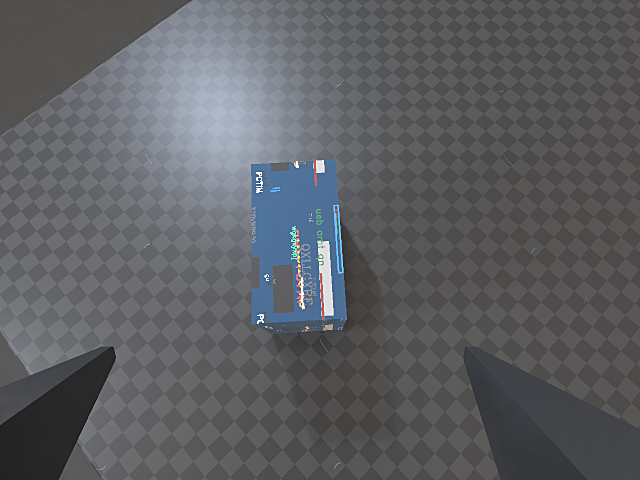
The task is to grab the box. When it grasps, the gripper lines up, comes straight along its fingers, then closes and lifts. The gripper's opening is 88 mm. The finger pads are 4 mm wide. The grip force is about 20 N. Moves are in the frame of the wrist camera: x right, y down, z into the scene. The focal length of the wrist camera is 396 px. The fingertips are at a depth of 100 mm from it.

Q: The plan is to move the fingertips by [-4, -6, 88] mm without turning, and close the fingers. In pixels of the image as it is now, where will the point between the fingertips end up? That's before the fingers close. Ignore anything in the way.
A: [294, 286]

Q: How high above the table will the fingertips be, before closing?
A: 63 mm

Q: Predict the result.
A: It's held firmly, and lifts cleanly.

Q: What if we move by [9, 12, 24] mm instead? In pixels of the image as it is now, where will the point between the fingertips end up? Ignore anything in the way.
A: [323, 367]

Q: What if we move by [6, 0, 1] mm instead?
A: [310, 350]

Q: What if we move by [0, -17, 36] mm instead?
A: [296, 271]

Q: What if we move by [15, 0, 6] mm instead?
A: [347, 345]

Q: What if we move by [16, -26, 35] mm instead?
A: [342, 246]

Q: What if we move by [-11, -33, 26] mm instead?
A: [261, 224]

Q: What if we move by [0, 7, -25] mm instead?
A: [277, 425]

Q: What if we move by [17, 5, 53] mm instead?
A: [342, 325]
